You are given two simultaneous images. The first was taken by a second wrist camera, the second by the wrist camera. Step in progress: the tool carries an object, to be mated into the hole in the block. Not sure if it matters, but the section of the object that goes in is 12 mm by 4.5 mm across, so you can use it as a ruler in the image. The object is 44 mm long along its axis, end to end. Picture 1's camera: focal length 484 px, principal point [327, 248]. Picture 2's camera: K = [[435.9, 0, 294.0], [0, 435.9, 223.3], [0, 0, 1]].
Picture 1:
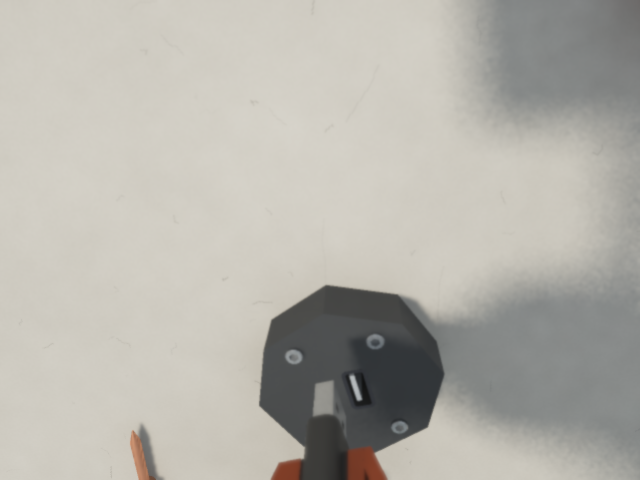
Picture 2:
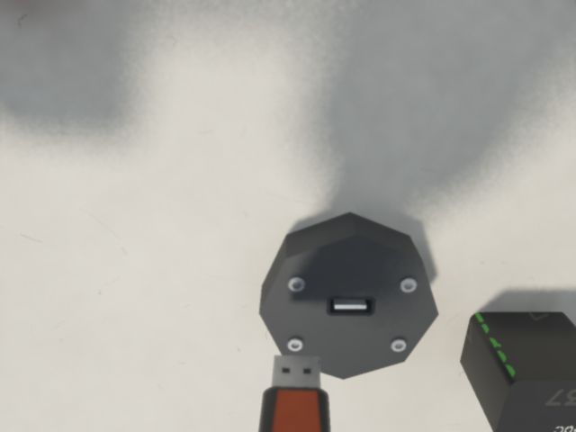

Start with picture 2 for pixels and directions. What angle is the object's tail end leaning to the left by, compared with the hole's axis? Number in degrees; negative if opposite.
2
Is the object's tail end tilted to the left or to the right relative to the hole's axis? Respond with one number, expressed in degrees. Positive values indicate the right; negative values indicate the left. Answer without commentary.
-2
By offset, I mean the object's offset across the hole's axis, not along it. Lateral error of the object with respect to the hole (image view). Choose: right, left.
Left
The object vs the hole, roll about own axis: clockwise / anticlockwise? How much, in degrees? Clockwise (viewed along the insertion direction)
0 deg
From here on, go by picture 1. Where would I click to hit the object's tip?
[330, 400]
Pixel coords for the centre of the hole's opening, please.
[358, 389]
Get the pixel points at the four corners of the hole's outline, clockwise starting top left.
[344, 374], [362, 371], [372, 404], [355, 406]
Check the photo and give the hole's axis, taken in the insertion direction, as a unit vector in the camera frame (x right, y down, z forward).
[0.05, -0.46, 0.89]
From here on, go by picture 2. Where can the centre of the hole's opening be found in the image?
[351, 306]
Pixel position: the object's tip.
[296, 361]
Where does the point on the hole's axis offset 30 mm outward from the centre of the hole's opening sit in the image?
[366, 383]
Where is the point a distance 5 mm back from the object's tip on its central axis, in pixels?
[296, 375]
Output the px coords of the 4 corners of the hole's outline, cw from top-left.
[330, 299], [372, 299], [370, 313], [329, 312]
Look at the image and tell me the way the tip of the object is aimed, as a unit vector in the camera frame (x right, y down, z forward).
[0.03, -0.42, 0.91]
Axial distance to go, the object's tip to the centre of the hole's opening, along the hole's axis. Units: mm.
20 mm
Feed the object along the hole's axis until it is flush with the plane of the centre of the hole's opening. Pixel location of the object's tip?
[295, 313]
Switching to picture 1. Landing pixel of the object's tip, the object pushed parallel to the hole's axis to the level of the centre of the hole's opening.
[333, 346]
